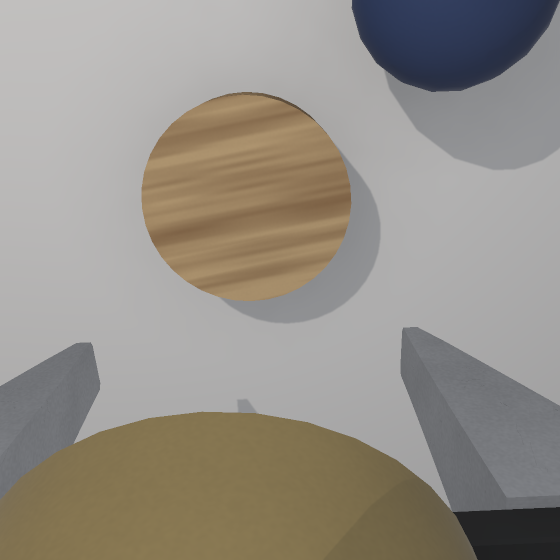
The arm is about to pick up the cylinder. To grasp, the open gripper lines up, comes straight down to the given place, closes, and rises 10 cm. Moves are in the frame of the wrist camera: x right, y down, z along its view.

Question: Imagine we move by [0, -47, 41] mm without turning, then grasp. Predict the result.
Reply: It's held firmly, and lifts cleanly.
